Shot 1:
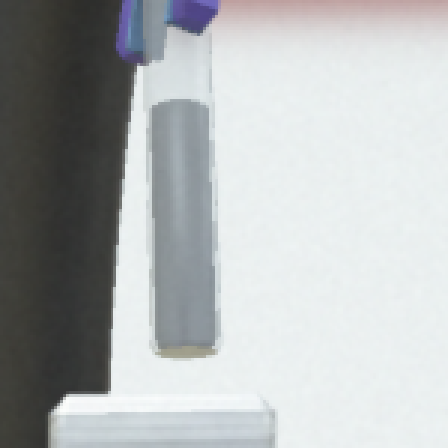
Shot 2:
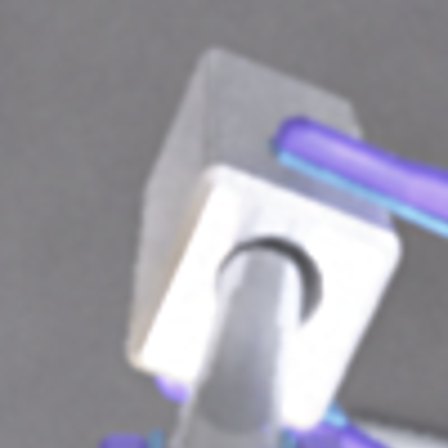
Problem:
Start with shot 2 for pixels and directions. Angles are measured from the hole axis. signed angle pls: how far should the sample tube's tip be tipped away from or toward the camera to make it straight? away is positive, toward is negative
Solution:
-3°

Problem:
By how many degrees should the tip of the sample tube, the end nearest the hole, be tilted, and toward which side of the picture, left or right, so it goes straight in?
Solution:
5° to the left

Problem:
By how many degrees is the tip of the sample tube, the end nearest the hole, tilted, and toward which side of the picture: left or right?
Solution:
5° to the right

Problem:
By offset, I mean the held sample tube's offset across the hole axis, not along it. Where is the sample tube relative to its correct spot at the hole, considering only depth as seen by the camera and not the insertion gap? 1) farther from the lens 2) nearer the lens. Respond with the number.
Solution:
2

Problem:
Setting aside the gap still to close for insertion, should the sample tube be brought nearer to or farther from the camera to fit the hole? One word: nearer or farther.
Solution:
farther

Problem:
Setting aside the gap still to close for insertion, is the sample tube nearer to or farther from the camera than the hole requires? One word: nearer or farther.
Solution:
nearer

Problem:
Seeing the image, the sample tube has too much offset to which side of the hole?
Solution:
The left

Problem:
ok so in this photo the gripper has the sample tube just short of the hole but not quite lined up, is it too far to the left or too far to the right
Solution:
too far to the left

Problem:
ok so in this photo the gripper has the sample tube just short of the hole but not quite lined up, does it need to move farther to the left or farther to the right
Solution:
farther to the right
